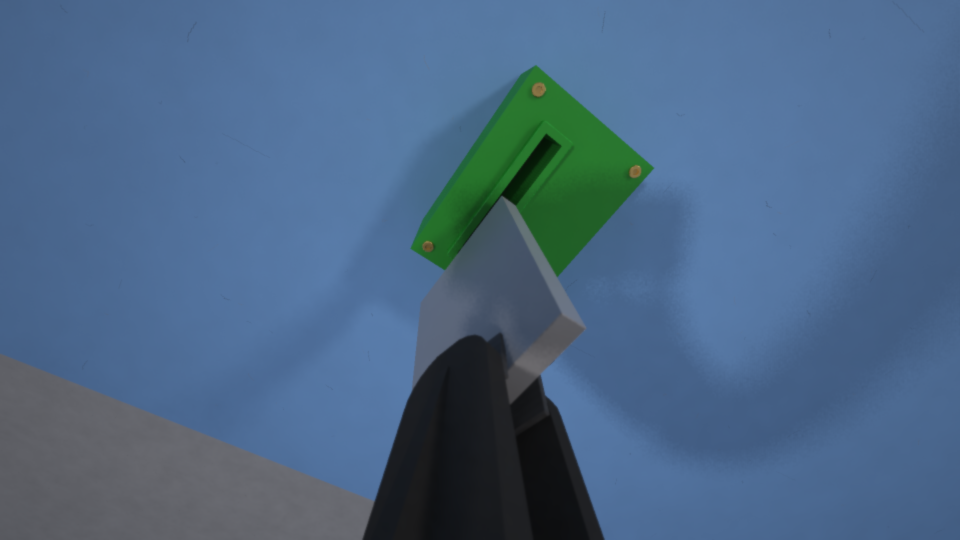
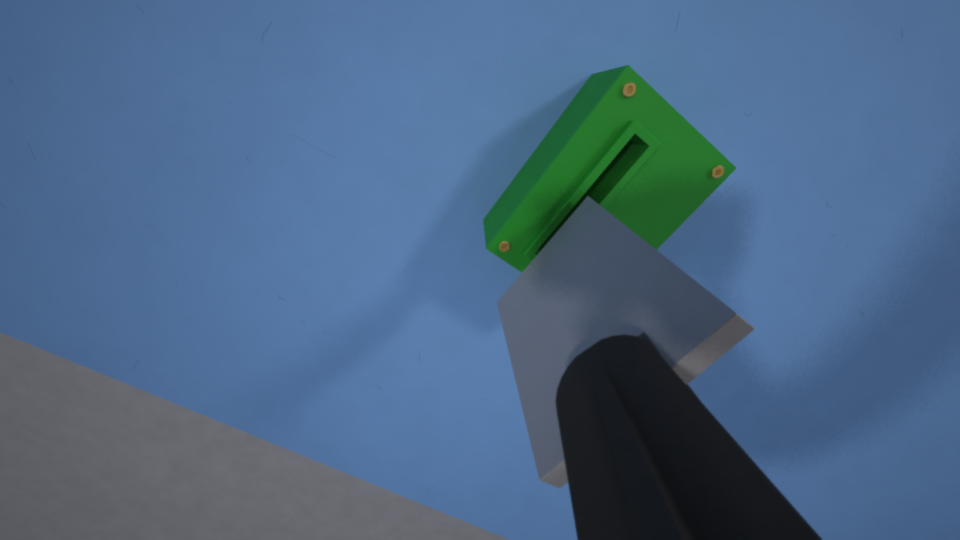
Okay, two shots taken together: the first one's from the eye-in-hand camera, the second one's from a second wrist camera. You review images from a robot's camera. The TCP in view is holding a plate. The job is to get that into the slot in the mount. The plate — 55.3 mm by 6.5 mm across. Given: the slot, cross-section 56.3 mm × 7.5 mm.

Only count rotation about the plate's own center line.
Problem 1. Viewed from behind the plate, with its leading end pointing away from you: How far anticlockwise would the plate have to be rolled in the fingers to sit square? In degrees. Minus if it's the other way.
-11
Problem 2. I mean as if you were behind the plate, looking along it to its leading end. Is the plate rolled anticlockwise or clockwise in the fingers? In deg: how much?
Anticlockwise, 11°
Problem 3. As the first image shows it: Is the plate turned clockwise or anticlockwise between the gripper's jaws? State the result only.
Anticlockwise
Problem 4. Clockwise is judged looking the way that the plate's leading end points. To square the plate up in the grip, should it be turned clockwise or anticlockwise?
Clockwise
